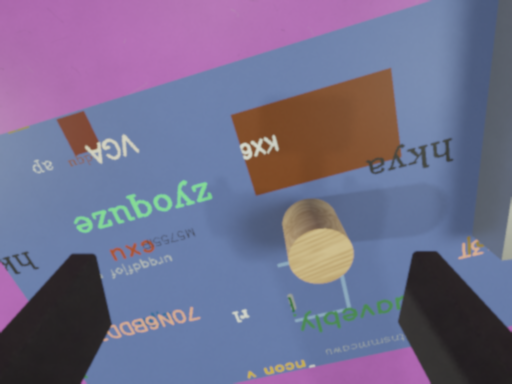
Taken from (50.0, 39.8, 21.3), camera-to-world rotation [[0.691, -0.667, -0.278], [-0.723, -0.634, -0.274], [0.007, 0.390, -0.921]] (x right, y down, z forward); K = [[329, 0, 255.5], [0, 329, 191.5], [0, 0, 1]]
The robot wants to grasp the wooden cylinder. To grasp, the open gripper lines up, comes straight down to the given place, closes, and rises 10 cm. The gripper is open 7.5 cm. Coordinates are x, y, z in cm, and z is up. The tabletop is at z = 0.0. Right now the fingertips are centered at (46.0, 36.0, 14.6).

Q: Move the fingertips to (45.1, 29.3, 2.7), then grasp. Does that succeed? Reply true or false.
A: true

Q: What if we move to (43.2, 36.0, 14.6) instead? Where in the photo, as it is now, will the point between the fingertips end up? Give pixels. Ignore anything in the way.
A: (185, 347)

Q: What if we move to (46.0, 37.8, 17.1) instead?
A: (174, 323)
